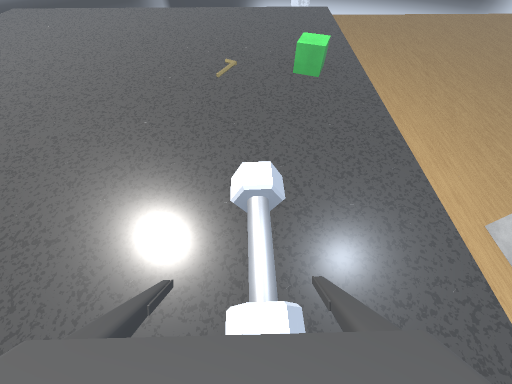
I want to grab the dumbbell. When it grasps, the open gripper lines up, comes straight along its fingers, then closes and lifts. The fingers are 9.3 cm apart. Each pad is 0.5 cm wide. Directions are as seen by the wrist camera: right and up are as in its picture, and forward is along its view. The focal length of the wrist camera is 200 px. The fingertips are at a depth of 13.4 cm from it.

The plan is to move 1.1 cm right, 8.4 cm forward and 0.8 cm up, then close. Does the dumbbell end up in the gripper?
Yes

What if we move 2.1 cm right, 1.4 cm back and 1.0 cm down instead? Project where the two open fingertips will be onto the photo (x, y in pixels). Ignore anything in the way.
(198, 310) and (352, 306)

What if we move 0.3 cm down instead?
(173, 288) and (311, 284)

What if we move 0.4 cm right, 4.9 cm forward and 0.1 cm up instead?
(200, 257) and (301, 254)

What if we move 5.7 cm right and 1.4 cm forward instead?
(258, 274) and (383, 271)

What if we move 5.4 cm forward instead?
(197, 257) and (295, 254)

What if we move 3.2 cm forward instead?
(189, 265) and (301, 262)
